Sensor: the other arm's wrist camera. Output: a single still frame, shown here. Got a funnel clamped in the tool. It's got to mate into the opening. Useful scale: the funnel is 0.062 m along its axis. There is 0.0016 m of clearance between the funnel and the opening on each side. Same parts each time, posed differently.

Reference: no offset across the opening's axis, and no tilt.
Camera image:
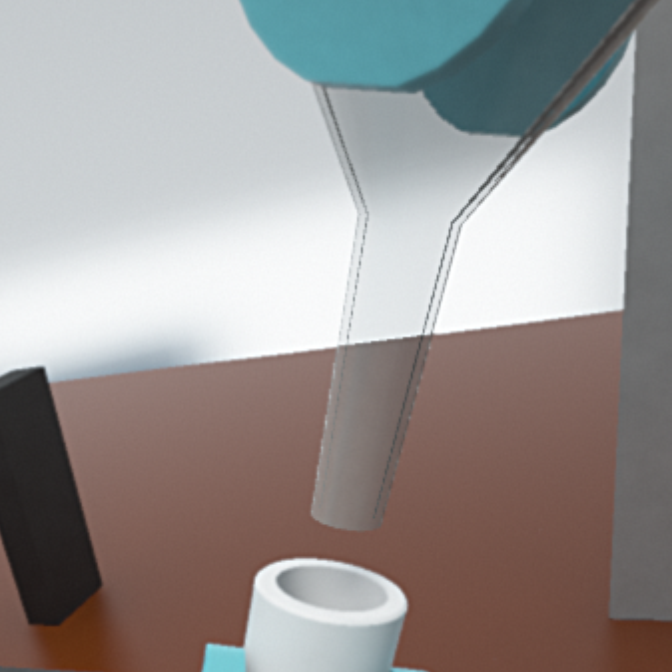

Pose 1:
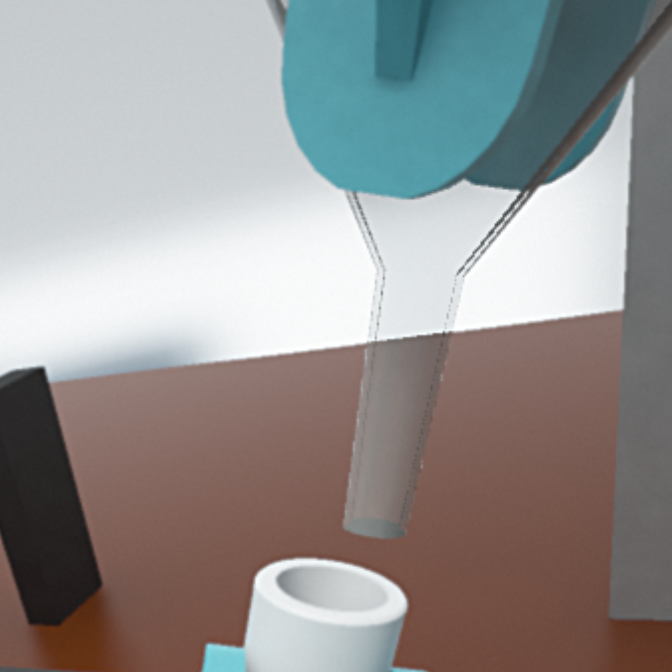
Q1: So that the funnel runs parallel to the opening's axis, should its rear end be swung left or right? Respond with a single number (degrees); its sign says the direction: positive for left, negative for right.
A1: -2.7
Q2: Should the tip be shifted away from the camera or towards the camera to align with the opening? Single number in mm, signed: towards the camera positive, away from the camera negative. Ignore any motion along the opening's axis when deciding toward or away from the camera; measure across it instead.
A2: 13

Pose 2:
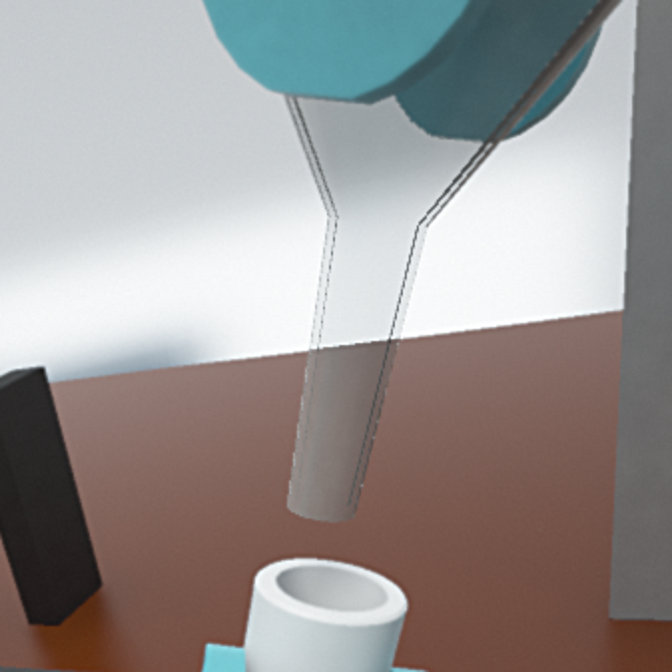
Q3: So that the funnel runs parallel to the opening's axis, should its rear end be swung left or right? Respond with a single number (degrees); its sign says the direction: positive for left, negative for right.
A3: 0.0
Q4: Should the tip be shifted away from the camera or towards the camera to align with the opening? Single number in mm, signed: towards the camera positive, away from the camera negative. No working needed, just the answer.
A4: 3

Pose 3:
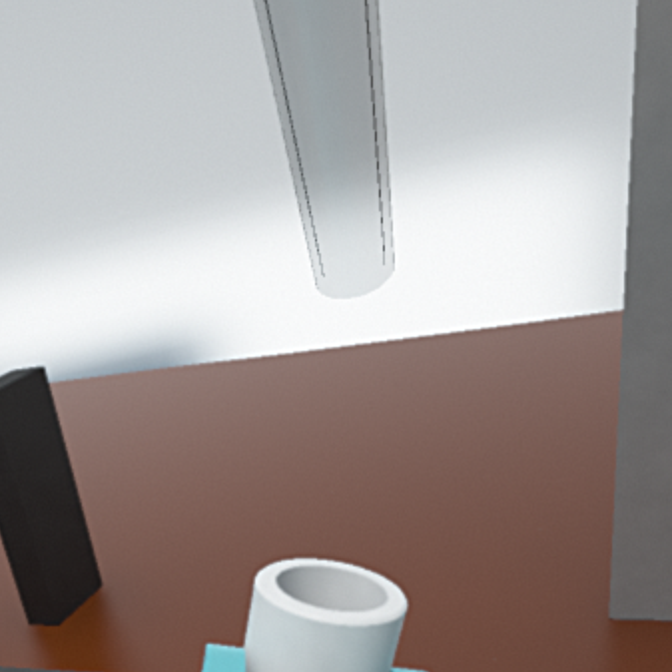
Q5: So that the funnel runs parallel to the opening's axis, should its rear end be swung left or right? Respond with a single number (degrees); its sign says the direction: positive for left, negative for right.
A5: -16.4
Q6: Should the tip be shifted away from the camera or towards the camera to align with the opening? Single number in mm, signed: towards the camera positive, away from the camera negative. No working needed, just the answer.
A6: 1

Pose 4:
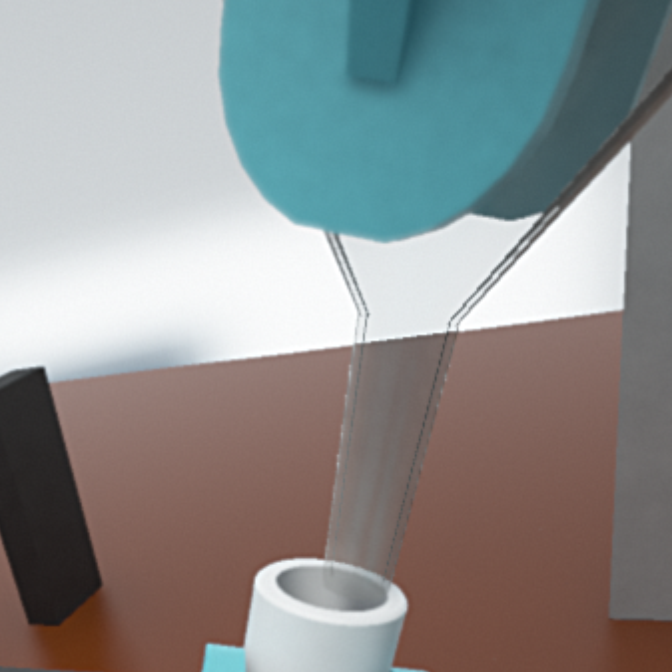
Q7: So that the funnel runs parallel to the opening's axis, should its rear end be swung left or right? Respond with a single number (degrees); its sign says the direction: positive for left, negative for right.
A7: -1.5
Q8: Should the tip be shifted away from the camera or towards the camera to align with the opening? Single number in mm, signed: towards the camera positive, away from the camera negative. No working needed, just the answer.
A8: 1

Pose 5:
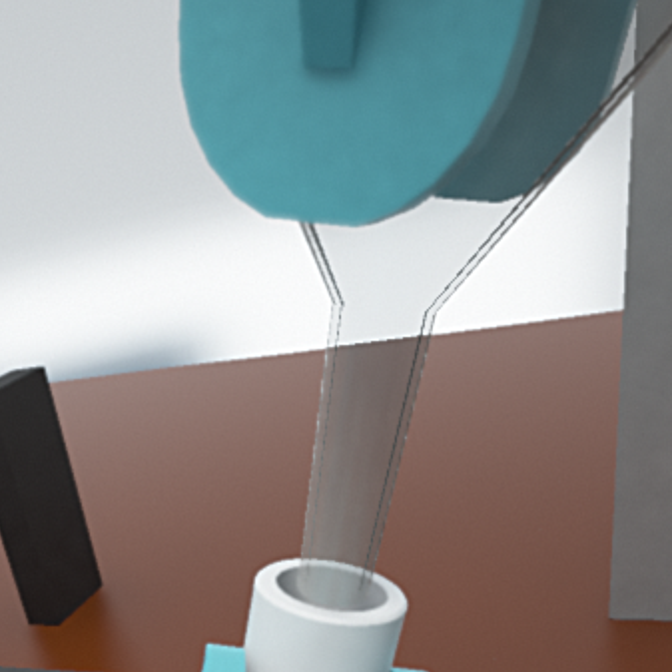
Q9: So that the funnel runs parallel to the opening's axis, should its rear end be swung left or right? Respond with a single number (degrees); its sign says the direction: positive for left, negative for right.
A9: -1.6
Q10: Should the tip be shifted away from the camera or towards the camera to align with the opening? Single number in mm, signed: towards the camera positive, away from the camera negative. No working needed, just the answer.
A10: -3
